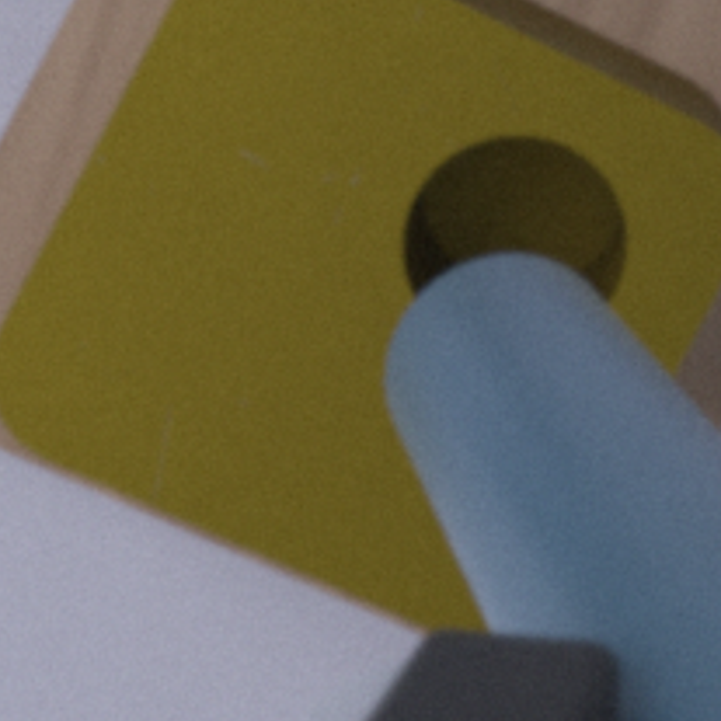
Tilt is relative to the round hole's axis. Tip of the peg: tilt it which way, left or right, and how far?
12.7° to the right
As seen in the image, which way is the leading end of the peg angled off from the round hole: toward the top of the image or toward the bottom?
top
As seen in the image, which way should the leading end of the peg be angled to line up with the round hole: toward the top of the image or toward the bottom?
bottom
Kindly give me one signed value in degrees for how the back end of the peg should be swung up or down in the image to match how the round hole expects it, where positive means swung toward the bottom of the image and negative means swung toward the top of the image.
-2.1°
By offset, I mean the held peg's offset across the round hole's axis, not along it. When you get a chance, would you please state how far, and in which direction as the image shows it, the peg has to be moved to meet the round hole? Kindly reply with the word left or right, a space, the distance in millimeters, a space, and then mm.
left 0.7 mm
